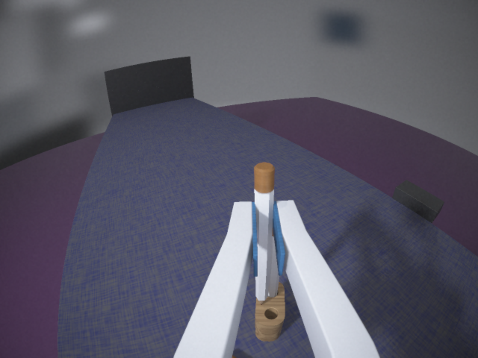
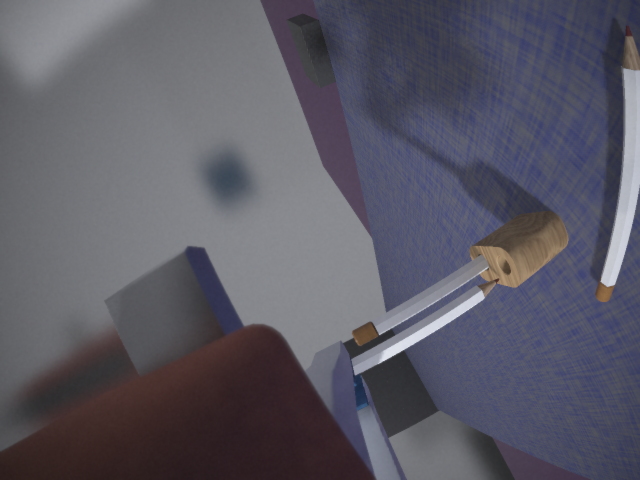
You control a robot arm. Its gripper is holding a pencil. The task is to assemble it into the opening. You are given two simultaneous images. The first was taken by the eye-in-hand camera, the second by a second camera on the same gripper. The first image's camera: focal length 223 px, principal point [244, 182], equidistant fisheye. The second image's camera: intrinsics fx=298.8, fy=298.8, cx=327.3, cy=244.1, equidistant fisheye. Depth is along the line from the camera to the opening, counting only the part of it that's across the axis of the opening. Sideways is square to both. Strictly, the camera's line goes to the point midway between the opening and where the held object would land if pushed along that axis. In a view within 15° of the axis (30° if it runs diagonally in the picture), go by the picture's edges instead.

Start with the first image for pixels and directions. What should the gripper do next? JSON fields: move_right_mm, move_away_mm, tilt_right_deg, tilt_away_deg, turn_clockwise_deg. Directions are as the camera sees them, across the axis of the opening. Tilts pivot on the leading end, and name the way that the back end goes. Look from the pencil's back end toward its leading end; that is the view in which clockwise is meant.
{"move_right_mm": 8.9, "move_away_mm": -7.6, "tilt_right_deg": 0, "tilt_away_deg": 0, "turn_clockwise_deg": 0}
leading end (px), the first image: [261, 304]
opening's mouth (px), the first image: [271, 313]
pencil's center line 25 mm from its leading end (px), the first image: [262, 289]
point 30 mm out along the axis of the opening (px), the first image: [273, 296]
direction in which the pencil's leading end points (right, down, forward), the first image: [0.04, 0.86, 0.51]
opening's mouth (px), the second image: [503, 265]
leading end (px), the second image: [499, 278]
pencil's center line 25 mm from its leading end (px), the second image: [464, 302]
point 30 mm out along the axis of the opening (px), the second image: [459, 295]
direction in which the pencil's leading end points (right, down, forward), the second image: [0.88, -0.47, 0.02]
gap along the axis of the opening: 1.2 mm
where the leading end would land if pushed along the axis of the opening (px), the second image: [500, 277]
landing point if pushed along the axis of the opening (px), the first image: [261, 305]
